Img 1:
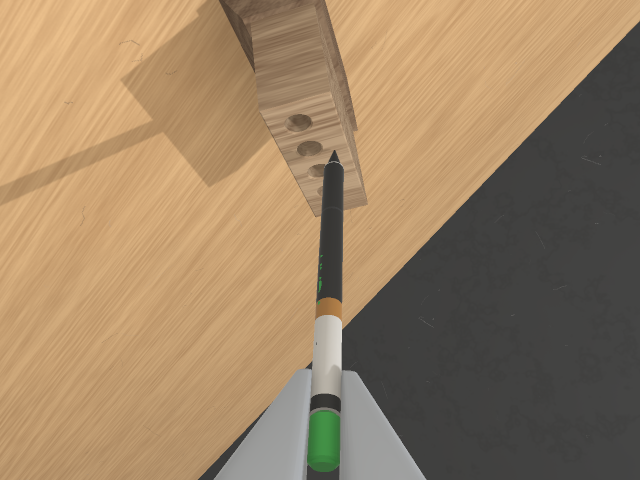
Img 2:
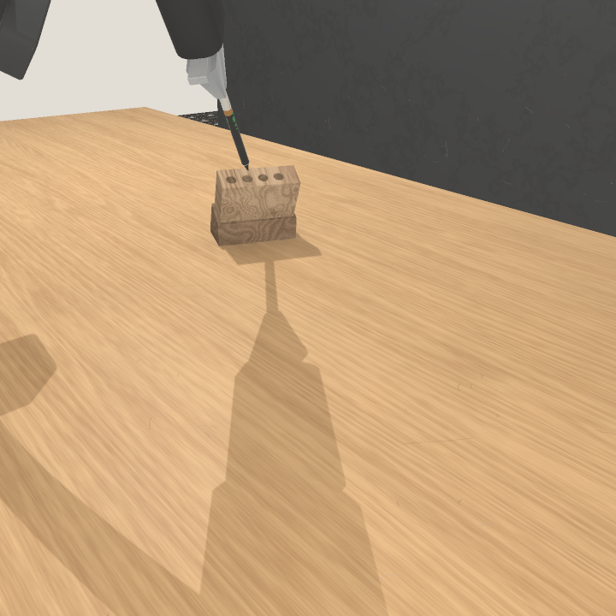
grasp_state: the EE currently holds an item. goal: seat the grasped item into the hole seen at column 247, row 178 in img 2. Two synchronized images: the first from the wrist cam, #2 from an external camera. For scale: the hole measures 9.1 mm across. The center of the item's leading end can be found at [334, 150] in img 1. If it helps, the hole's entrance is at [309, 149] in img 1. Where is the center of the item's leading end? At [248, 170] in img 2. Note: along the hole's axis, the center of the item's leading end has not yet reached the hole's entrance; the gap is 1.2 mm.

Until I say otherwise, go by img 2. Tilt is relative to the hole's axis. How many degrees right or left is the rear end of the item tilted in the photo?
16.9° left.
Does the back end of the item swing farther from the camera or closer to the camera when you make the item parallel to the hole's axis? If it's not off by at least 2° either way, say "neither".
farther
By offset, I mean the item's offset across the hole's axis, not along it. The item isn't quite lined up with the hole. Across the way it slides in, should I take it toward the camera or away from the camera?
toward
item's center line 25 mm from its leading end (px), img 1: [333, 193]
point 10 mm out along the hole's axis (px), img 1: [312, 171]
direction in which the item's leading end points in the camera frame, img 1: [0.04, -0.70, 0.72]
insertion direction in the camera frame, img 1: [-0.13, -0.87, 0.47]
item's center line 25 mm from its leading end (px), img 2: [242, 152]
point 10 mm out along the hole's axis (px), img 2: [248, 170]
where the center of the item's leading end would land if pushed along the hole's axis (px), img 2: [248, 171]
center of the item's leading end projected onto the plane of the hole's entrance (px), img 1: [334, 148]
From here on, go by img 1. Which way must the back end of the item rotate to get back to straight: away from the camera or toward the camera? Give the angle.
Away from the camera, 18.6°
